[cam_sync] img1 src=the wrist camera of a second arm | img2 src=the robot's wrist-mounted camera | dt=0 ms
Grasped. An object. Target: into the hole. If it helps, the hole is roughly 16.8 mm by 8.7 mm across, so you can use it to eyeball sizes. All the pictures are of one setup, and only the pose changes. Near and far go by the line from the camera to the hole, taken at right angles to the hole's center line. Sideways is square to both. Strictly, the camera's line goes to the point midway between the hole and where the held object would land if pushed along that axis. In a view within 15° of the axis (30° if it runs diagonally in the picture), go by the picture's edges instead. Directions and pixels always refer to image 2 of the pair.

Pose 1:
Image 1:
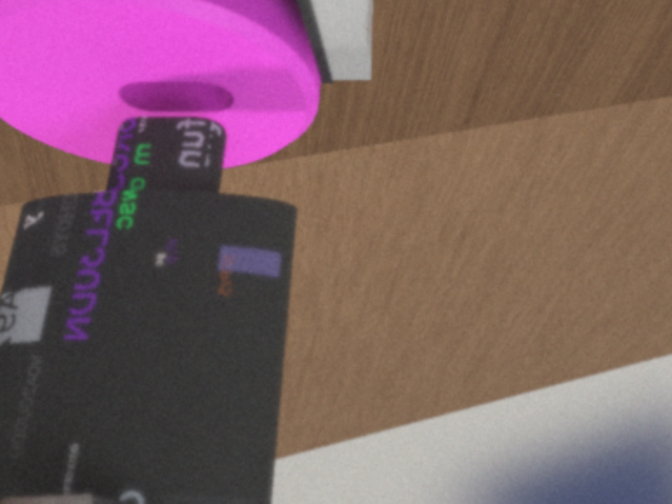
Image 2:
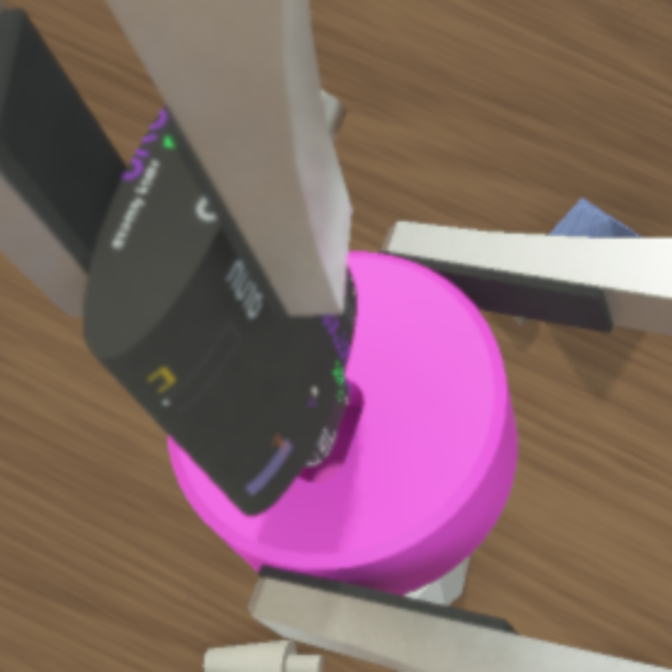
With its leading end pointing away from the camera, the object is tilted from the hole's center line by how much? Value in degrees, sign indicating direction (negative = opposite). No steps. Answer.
0
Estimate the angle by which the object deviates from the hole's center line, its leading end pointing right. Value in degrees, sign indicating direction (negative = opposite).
0
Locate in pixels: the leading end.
[316, 418]
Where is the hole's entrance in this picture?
[326, 429]
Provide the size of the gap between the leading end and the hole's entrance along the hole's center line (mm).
5.1 mm

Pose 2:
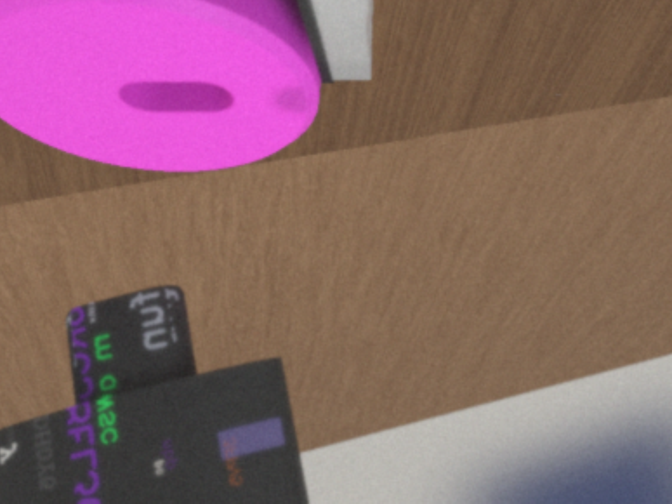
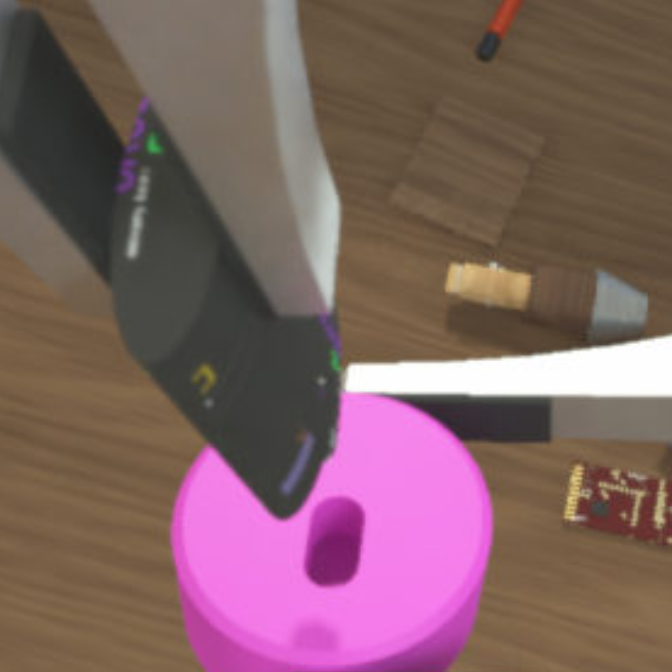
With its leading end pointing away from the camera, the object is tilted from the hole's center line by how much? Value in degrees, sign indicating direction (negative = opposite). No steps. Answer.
14
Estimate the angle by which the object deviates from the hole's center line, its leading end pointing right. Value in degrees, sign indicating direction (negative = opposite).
12
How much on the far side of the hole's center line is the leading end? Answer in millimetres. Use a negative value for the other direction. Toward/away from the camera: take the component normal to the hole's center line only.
3.8
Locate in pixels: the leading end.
[315, 418]
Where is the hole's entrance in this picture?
[334, 541]
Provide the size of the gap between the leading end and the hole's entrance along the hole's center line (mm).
29.5 mm

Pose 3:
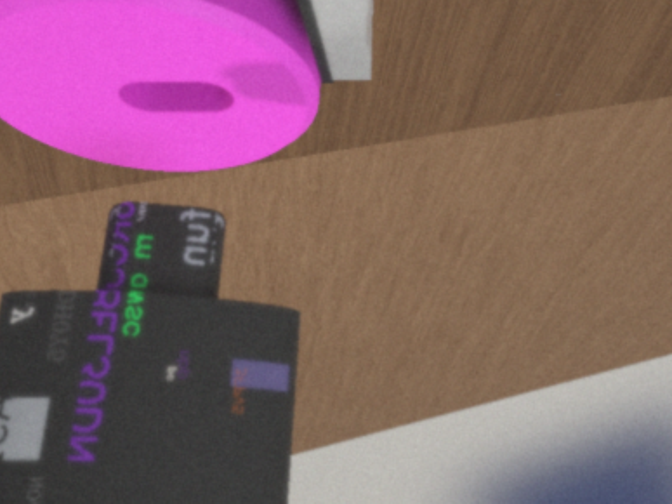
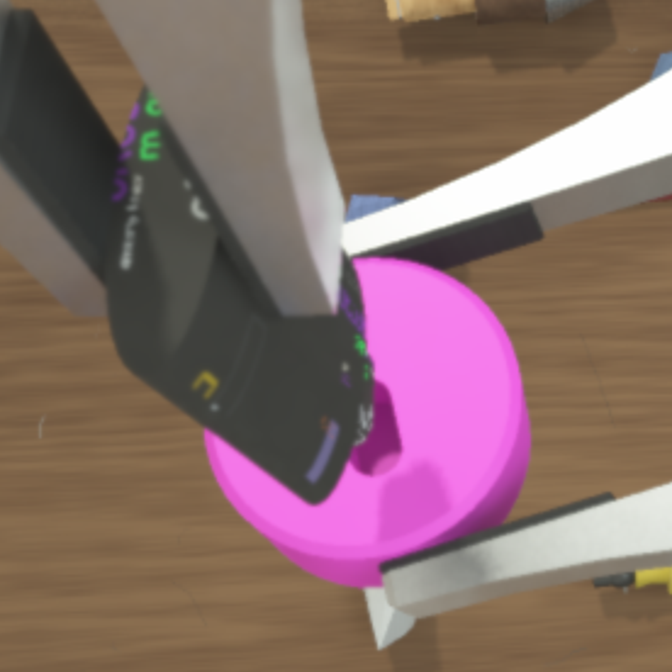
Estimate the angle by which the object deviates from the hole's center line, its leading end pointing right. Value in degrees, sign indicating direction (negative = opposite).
5
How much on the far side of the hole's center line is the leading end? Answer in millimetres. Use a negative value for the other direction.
-1.6
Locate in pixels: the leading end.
[349, 398]
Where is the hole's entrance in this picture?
[370, 426]
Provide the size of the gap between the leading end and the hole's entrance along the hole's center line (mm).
18.4 mm

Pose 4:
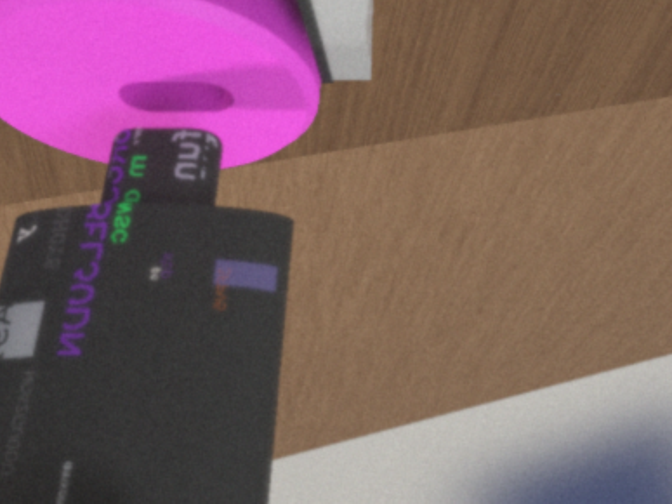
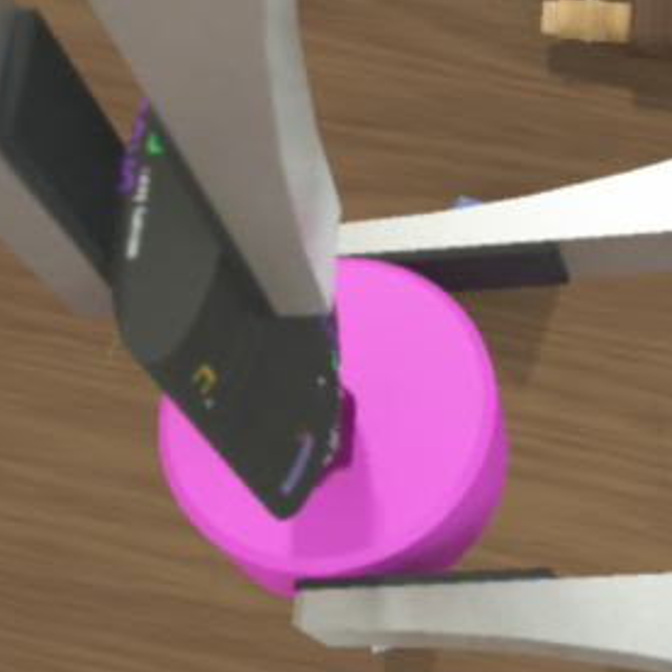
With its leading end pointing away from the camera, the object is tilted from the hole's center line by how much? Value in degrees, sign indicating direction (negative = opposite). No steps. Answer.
0
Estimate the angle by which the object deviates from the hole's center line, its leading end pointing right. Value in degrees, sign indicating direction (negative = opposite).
0
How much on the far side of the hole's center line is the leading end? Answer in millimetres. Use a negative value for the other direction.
0.0
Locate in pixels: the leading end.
[315, 418]
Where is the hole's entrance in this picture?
[325, 434]
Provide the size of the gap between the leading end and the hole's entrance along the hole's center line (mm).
7.1 mm

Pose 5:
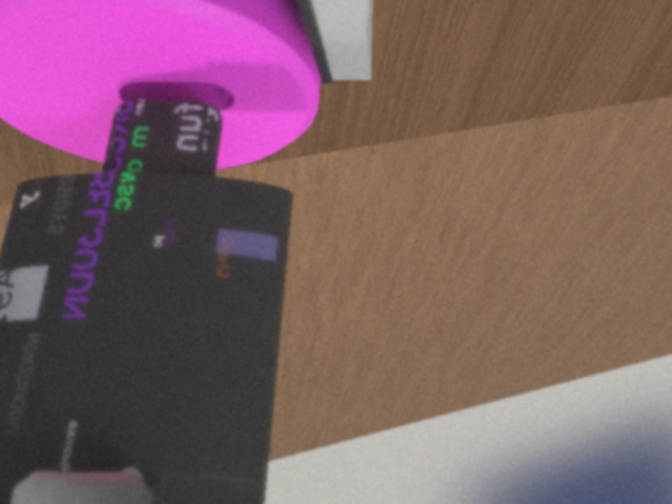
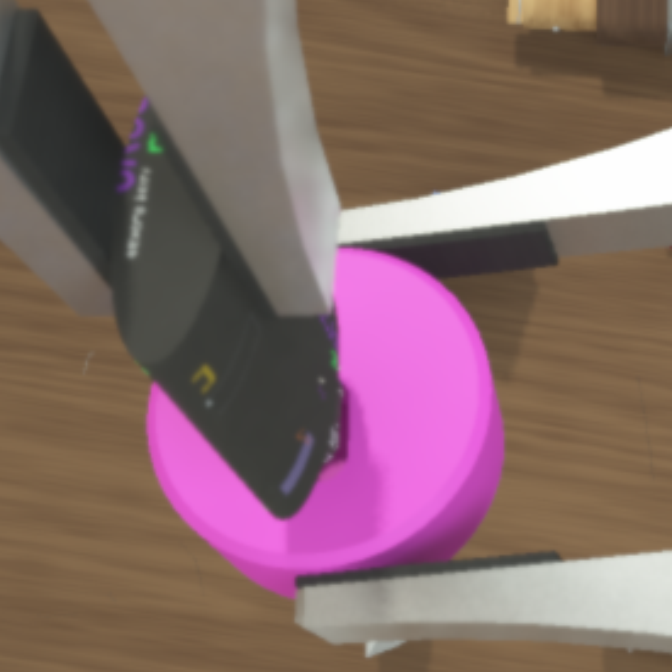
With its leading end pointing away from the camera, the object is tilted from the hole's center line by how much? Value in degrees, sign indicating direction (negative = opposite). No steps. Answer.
0
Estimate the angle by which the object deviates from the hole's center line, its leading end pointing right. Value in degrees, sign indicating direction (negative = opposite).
0
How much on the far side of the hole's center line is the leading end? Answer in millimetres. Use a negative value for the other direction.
0.5
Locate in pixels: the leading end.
[315, 417]
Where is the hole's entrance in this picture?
[319, 427]
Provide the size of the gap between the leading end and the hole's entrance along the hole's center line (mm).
2.6 mm

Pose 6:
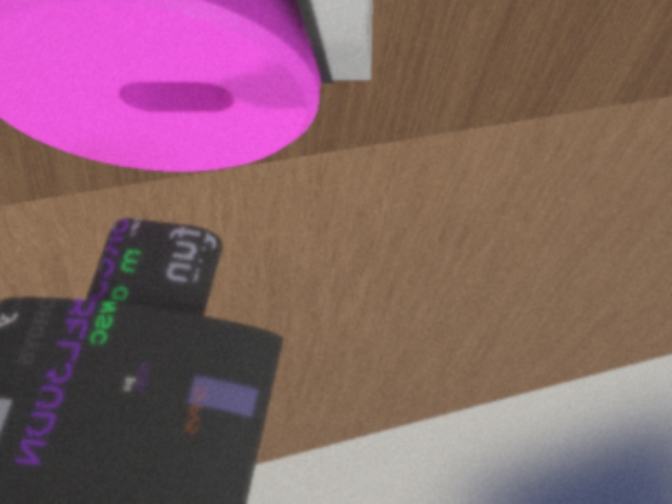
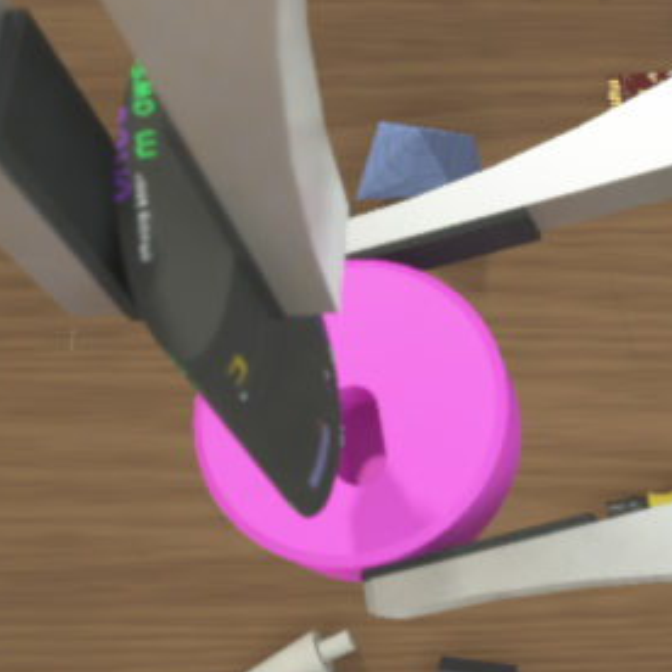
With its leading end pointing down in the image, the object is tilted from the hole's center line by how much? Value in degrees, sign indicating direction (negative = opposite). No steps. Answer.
7
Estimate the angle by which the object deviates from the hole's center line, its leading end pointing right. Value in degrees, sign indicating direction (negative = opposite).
-1
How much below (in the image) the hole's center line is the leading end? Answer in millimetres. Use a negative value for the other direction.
1.9
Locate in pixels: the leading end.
[315, 418]
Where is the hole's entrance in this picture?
[356, 435]
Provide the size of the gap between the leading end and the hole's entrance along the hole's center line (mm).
20.6 mm
